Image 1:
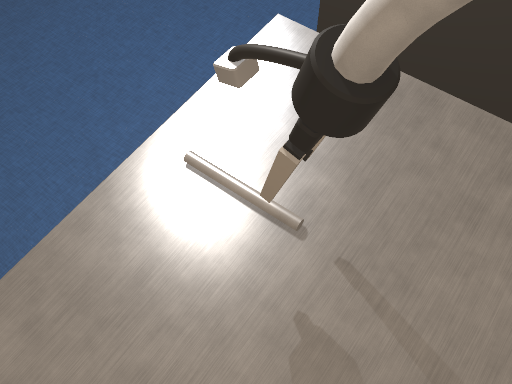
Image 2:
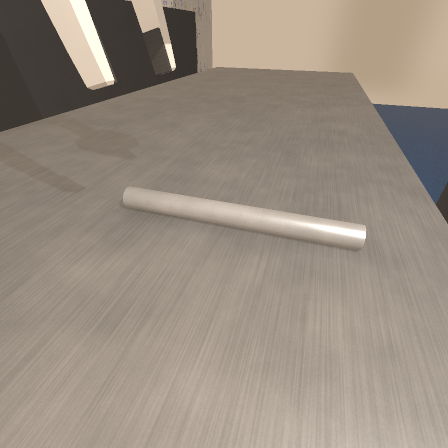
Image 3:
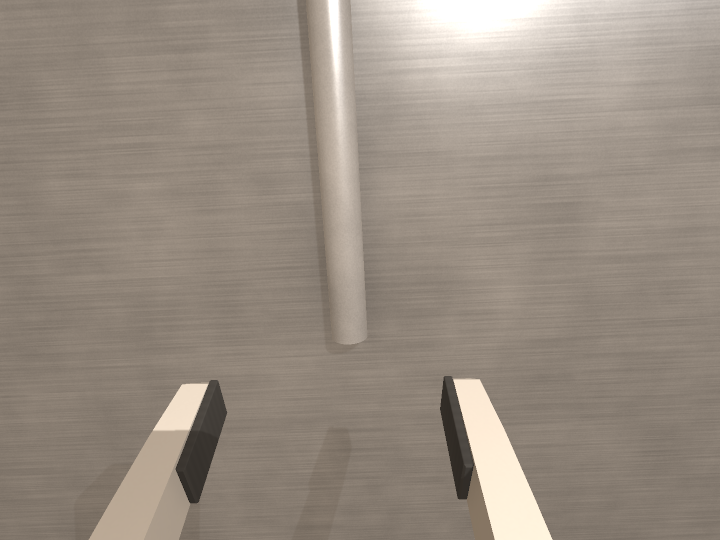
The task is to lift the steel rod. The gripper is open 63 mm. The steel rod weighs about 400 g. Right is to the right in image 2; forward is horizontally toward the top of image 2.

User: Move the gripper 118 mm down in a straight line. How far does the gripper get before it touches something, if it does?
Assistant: About 103 mm
